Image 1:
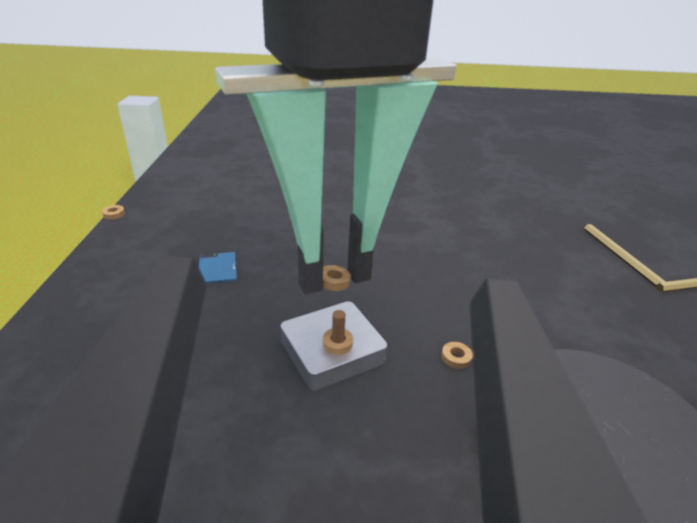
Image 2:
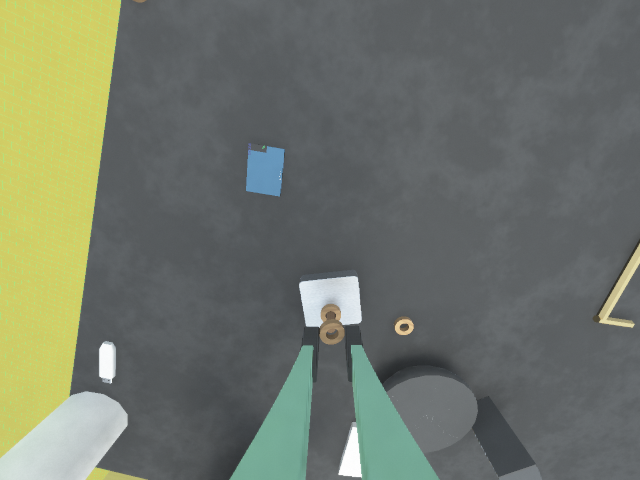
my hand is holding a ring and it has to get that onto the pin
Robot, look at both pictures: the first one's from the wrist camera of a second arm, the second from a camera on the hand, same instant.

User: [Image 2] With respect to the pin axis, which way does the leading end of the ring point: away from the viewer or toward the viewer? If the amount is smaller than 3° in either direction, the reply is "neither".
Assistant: neither
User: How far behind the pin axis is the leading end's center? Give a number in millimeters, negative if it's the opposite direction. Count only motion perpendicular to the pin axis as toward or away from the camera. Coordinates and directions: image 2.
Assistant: -9.4
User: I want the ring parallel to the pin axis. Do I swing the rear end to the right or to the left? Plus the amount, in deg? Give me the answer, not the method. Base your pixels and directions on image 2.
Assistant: Left, 7°
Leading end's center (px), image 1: (333, 281)
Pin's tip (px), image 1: (339, 314)
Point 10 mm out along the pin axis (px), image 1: (339, 298)
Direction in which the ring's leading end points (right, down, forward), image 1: [-0.16, 0.84, 0.52]
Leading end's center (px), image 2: (331, 329)
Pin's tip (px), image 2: (330, 328)
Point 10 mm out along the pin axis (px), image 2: (330, 338)
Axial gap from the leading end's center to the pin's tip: 13.3 mm
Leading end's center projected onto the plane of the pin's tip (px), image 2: (331, 317)
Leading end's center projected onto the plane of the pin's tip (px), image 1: (332, 302)
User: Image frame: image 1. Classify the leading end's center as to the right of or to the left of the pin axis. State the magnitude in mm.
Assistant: Left, 3.4 mm
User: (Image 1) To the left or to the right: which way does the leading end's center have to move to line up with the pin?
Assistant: Right
